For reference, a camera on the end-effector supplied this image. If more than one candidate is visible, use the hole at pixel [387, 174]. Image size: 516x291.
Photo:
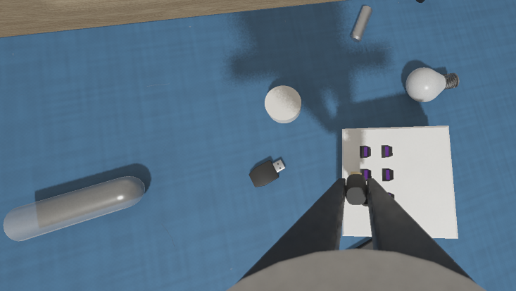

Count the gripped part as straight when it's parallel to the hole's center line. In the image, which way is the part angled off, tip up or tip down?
Tip up

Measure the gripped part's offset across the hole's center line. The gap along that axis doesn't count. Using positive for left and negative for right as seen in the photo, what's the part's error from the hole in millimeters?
+20.5 mm

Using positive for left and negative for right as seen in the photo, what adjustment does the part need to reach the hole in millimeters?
-20.5 mm

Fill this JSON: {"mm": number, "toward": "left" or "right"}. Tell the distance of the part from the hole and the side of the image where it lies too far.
{"mm": 20.5, "toward": "left"}

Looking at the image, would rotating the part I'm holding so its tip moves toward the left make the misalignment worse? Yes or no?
Yes

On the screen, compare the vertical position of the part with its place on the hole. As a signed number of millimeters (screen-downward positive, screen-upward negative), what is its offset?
+1.6 mm
